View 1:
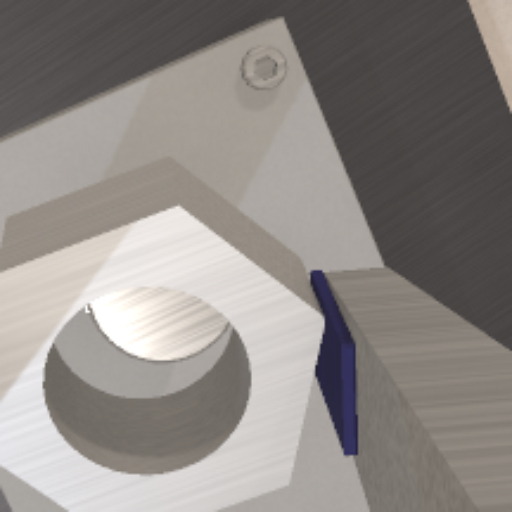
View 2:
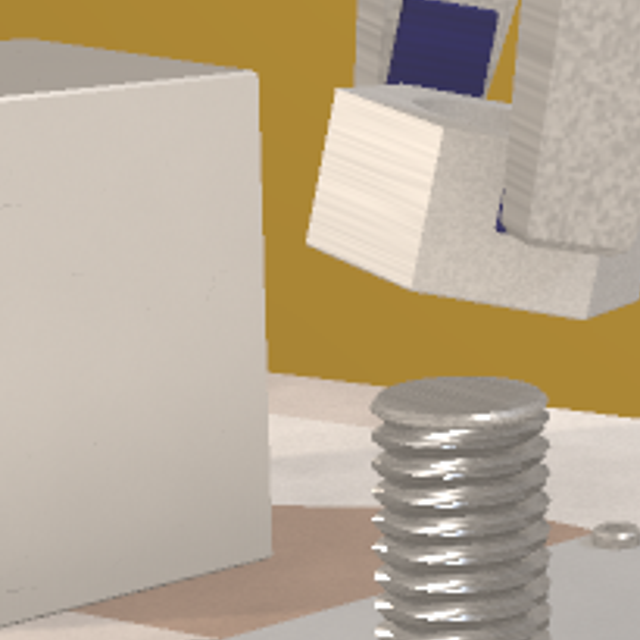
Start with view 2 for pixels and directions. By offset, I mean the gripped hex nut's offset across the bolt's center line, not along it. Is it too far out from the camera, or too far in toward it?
Too far in toward the camera, 3 mm.
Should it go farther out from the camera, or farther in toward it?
Farther out from the camera, 3 mm.
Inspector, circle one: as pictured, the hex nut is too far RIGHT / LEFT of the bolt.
Right
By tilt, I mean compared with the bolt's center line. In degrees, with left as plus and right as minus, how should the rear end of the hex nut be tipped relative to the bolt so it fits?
+12°
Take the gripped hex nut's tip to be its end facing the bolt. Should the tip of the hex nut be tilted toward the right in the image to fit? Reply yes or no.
yes
